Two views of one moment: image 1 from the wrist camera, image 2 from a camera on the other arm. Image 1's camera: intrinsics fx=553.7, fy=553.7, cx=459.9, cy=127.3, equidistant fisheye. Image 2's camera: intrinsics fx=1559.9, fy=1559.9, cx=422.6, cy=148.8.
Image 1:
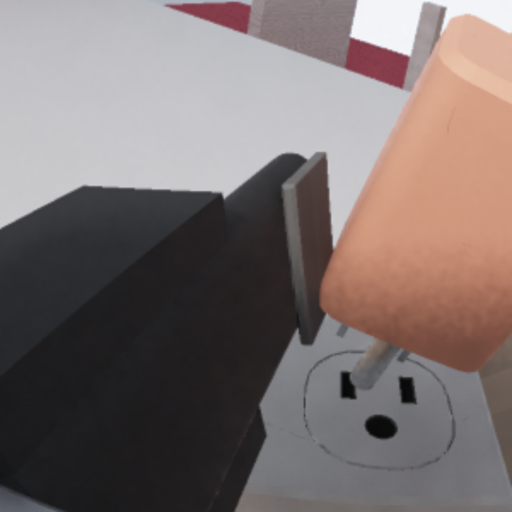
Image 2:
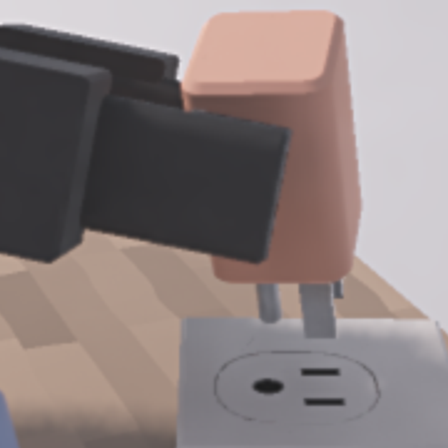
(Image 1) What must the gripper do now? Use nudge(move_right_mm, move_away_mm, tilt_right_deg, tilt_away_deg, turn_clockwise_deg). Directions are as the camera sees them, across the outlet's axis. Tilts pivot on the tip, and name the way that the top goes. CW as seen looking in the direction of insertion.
nudge(4.4, 0.7, -14, 7, -11)

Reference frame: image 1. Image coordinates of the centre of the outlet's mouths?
[379, 405]

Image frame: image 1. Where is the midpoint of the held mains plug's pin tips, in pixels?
[367, 357]

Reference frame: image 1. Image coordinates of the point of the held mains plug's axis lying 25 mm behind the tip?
[422, 272]

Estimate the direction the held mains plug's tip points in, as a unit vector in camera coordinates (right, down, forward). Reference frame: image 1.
[-0.46, 0.80, 0.39]

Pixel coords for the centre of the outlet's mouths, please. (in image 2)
[297, 386]

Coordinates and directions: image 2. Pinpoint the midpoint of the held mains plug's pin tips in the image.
[300, 317]

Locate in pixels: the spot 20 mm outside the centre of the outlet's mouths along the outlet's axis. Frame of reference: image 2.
[301, 296]

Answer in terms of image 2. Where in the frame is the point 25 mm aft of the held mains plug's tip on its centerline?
[286, 217]

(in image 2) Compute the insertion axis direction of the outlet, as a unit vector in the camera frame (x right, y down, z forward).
[-0.07, 0.94, 0.33]

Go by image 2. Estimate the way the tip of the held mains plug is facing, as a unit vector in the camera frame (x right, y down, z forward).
[0.06, 0.84, 0.55]

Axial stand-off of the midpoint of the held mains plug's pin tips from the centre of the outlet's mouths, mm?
13 mm

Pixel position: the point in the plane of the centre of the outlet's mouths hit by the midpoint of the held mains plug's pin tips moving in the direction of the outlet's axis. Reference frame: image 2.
[297, 376]

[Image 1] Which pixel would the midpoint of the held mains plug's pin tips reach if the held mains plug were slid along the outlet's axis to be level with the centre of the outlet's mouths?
[357, 402]
